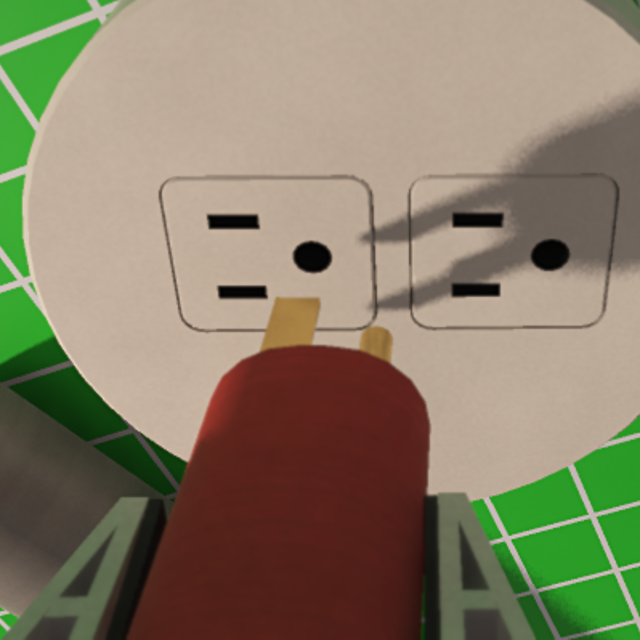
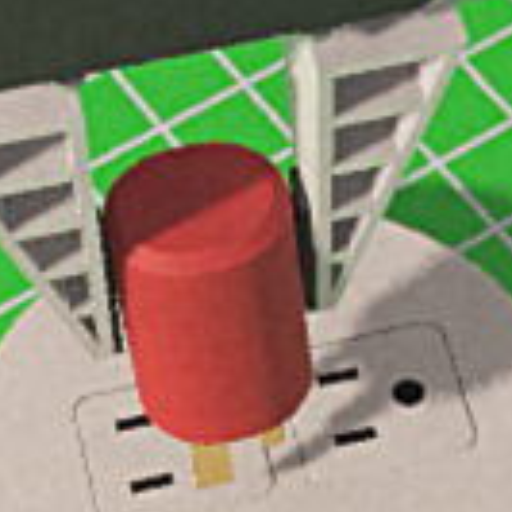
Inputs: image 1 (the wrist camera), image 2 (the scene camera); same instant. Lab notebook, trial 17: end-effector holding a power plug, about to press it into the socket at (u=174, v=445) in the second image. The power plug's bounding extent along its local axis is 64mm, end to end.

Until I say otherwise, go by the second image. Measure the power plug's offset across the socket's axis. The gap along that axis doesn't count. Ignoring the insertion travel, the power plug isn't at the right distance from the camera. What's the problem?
It's too close to the camera.

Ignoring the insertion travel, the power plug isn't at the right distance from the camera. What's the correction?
Move it farther from the camera.

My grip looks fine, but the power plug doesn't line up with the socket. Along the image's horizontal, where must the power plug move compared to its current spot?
To the left of it.

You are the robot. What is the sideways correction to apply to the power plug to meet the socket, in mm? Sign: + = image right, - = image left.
-10.6 mm

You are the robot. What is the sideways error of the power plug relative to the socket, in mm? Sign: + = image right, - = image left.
+10.6 mm

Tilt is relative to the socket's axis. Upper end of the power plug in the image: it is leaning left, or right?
left

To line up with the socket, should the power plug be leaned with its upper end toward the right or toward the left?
Its upper end should be leaned toward the right.

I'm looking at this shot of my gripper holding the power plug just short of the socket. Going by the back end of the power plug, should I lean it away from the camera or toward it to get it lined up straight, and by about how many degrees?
Toward the camera, 2.5°
